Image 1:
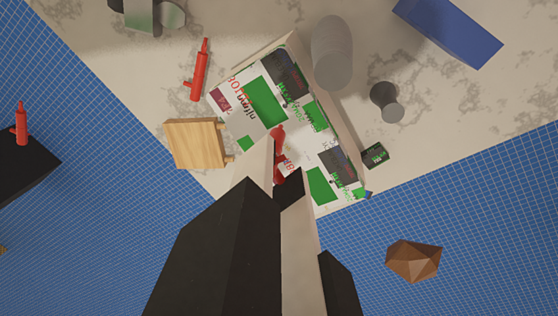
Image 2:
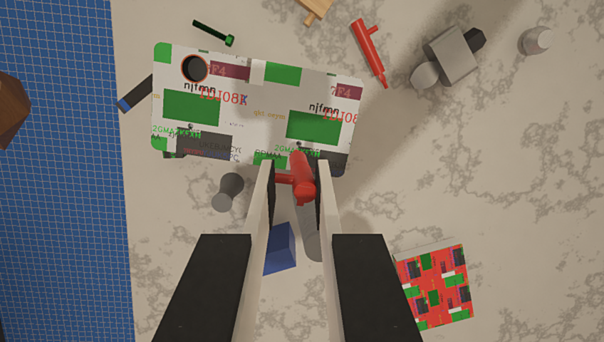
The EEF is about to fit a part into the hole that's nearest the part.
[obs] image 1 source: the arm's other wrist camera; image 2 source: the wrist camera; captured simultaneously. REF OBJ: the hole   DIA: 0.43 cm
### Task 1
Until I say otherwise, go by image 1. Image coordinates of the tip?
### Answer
(280, 126)
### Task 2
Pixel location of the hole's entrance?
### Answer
(284, 105)
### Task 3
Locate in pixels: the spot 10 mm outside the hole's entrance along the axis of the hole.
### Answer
(283, 110)
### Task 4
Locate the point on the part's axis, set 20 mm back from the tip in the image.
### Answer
(276, 137)
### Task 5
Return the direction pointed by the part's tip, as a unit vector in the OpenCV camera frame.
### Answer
[0.14, -0.46, 0.88]
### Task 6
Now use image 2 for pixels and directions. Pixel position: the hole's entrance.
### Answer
(298, 143)
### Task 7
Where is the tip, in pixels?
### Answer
(296, 151)
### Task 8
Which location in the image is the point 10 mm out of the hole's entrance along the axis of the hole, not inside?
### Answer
(299, 146)
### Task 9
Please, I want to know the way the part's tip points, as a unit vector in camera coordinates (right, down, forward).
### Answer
[-0.08, -0.34, 0.94]
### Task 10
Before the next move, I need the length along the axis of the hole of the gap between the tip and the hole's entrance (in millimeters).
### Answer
33 mm
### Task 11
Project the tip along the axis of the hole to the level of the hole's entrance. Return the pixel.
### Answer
(295, 142)
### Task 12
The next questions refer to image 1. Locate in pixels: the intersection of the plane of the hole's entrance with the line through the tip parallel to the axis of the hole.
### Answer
(286, 109)
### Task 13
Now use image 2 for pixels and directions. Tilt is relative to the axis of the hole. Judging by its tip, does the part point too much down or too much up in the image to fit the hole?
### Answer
up
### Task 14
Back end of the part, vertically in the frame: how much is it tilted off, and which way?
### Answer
3.2°, down
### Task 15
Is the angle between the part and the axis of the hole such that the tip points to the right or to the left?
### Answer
left
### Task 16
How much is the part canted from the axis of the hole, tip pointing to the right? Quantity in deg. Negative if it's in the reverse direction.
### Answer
-2.4
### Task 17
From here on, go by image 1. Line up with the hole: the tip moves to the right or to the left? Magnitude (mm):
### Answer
left, 2 mm
